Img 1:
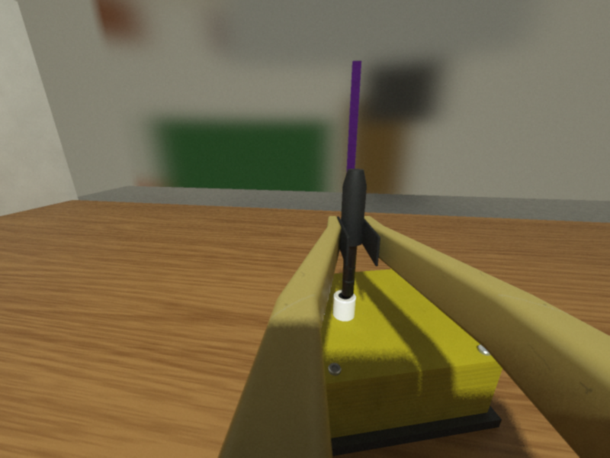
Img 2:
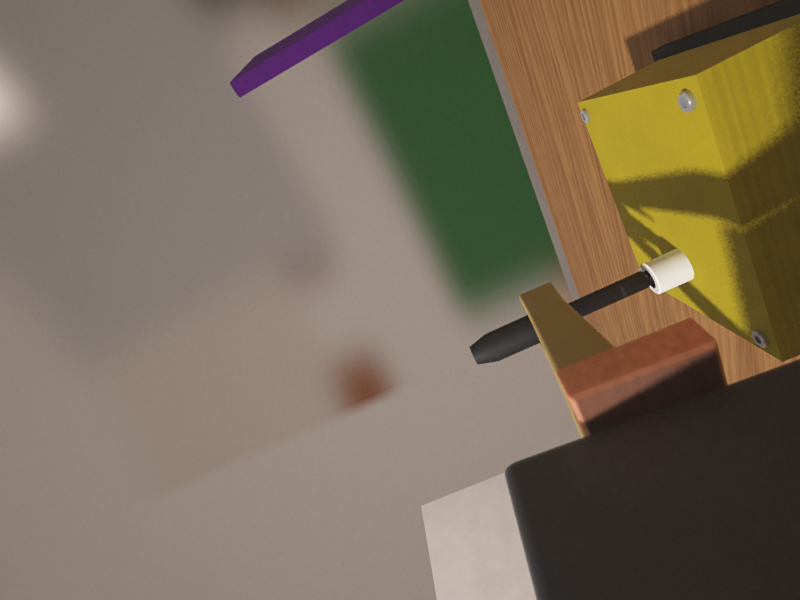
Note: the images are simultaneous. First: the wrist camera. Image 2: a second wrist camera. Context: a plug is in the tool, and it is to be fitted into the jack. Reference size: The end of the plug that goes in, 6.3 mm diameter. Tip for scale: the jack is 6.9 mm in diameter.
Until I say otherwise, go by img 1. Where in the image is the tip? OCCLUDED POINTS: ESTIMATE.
(347, 294)
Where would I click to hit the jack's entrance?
(344, 295)
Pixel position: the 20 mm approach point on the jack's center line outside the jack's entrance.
(346, 261)
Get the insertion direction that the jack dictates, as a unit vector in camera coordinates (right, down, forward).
[0.00, 0.94, 0.34]
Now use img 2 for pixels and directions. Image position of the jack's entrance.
(649, 279)
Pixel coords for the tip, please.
(646, 278)
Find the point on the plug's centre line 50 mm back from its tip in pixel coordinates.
(510, 339)
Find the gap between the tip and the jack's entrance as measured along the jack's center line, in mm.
1.0 mm
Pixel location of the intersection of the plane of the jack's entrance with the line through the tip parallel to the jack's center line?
(649, 276)
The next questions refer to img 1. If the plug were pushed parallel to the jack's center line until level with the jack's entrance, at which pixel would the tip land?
(347, 296)
